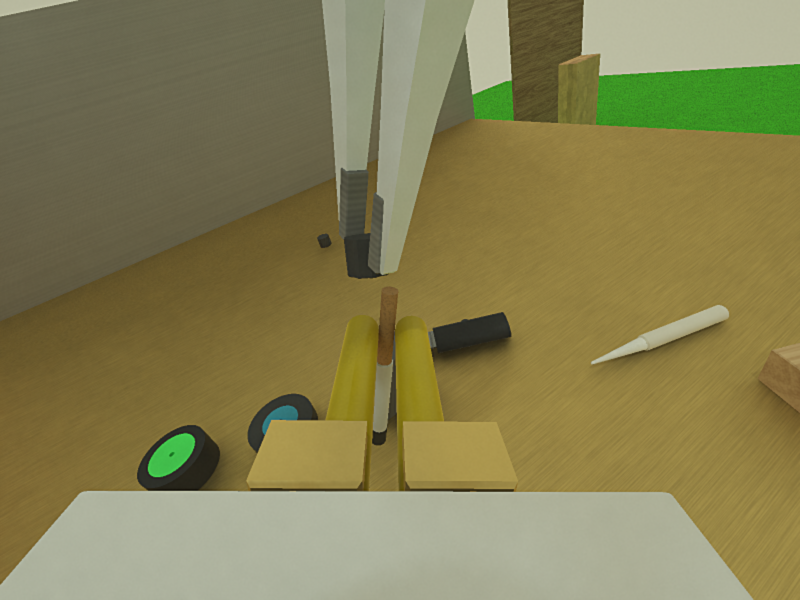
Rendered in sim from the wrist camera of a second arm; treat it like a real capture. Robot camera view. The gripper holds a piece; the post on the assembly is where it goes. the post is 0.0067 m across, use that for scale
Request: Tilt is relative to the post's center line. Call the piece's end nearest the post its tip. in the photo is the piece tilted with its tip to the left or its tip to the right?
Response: right
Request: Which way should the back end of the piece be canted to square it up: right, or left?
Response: It should be canted right.
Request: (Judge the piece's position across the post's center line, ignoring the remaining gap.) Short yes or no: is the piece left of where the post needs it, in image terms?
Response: Yes
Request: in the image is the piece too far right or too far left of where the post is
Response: too far left
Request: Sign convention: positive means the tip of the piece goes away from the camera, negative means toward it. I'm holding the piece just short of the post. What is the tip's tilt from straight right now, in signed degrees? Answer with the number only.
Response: -14.5
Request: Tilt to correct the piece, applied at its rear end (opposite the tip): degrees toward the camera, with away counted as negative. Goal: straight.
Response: 14.5°
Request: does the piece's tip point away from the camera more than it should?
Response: no
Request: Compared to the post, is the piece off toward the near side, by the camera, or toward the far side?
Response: Toward the near side, 7 mm.
